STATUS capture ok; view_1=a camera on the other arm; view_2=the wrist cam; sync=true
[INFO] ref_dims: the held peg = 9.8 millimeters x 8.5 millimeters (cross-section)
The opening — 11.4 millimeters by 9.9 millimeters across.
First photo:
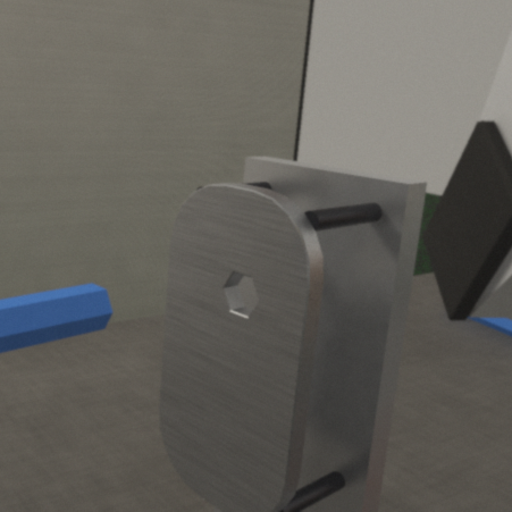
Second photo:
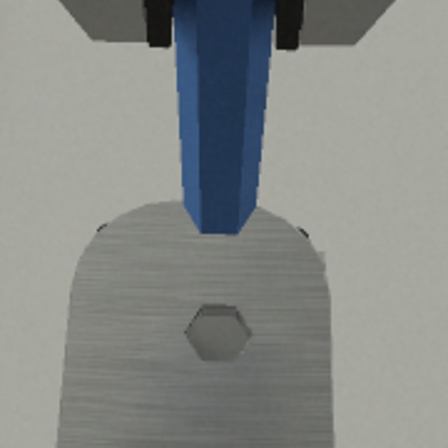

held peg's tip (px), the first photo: (98, 306)
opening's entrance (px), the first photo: (240, 294)
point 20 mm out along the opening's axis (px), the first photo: (181, 307)
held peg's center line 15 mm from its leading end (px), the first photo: (36, 318)
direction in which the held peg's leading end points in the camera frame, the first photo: [0.77, -0.11, 0.62]
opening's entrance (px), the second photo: (219, 333)
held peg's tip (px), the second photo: (219, 205)
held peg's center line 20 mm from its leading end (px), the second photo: (221, 133)
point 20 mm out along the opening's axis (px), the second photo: (220, 294)
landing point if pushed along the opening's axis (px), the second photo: (217, 309)
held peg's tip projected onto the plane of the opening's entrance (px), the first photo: (240, 276)
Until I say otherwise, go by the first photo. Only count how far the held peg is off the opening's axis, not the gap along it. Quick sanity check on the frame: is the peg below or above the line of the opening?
Above
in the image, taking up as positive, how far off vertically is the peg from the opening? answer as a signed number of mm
+4 mm
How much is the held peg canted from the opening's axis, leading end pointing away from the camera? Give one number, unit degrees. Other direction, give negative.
0
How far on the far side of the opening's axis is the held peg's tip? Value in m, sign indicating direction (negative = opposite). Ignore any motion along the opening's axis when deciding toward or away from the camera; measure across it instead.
-0.001
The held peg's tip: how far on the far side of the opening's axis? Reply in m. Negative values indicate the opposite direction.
-0.001
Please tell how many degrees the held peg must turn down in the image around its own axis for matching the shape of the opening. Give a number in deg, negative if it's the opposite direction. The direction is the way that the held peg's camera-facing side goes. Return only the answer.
0
